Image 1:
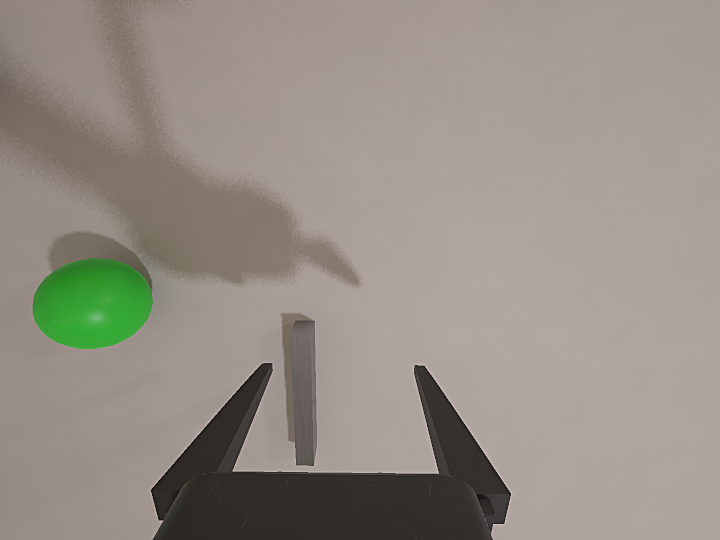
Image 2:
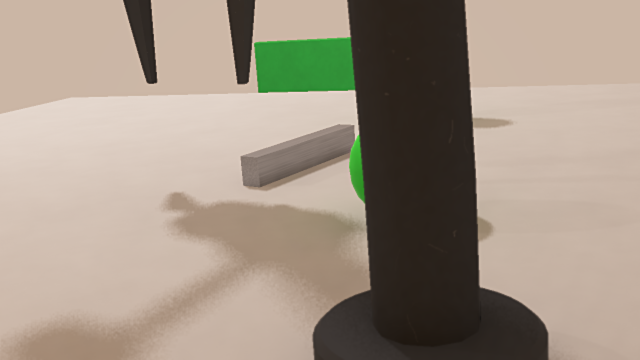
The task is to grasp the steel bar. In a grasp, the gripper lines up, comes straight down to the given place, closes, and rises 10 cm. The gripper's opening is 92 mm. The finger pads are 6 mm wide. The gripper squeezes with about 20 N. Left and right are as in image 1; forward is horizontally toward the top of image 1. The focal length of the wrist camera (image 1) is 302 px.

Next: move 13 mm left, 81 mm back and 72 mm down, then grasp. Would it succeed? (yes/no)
yes

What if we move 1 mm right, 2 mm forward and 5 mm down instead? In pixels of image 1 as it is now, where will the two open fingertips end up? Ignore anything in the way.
[275, 359] and [413, 361]

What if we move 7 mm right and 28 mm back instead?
[286, 402] and [421, 403]

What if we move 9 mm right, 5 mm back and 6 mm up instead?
[284, 378] and [428, 380]

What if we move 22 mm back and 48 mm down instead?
[290, 353] and [402, 355]

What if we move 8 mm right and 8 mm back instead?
[285, 377] and [425, 378]

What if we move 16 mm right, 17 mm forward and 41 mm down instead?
[305, 315] and [426, 317]

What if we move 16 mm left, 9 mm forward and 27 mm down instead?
[259, 332] and [386, 334]

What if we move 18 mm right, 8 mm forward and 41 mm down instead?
[309, 324] and [429, 326]
